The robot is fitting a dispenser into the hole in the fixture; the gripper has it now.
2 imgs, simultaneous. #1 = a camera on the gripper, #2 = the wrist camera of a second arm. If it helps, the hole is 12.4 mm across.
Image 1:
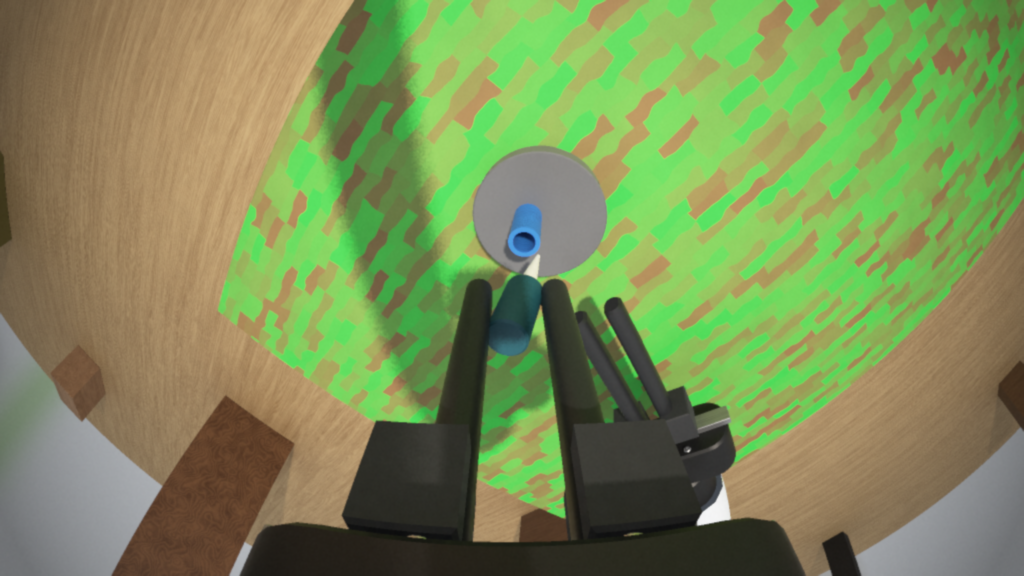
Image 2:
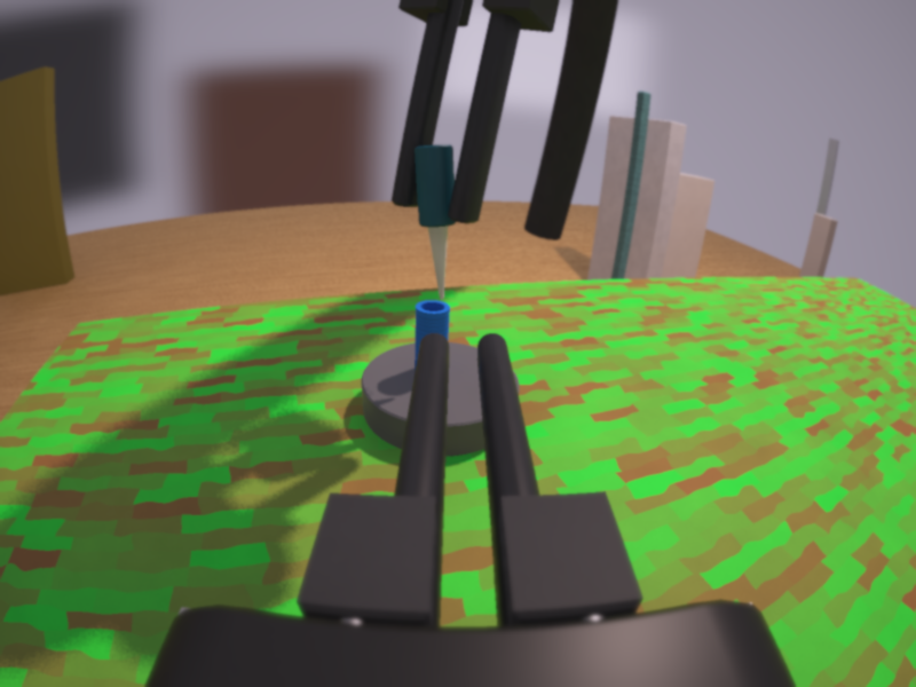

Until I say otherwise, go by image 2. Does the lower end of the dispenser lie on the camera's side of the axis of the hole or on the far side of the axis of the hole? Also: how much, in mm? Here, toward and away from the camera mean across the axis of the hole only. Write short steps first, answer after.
Image 2: tip at (441, 299), hole at (432, 306)
Image 1: tip at (538, 256), hole at (524, 242)
Let g be the gap along the axis, d the offset away from image 2's camera, and s the offset to the right in image 2
s ≈ 4.3 mm
In image 2 it looks 3.9 mm out along the axis: 0.92 g + 0.38 d = 3.9
In image 1 it looks 6.1 mm out along the axis: 0.42 g - 0.69 d - 0.59 s = 6.1
Solving: g = 7.5 mm, d = -7.9 mm
Answer: camera's side, 7.9 mm
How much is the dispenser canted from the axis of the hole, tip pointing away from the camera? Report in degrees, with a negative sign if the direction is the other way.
-5
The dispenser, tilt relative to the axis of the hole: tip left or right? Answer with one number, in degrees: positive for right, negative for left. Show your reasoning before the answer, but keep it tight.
Tip at (441, 299)
50 mm back along its center line: (436, 196)
If it were straight, that would be at (447, 197)
The difference has a component of 10.9 px left
At about 2.19 px/mm, that's 10.9 / 2.19 = 5.0 mm
Its rear end leans asin(5.0 / 50) = 6° that way, so its tip points right
Answer: 6
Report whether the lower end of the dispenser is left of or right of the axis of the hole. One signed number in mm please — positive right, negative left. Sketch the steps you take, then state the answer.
Tip at (441, 299), hole at (432, 306)
Gap along the axis ≈ 7.5 mm
Pushed straight in, it lands at (441, 313)
Its miss has a component of 8.6 px right
Scale that way ≈ 1.99 px/mm
Offset = 8.6 / 1.99 = 4.3 mm
Answer: 4.3
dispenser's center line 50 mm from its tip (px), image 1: (518, 306)
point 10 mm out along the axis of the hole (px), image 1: (522, 250)
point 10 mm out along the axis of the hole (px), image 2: (433, 288)
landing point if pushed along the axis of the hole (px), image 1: (538, 250)
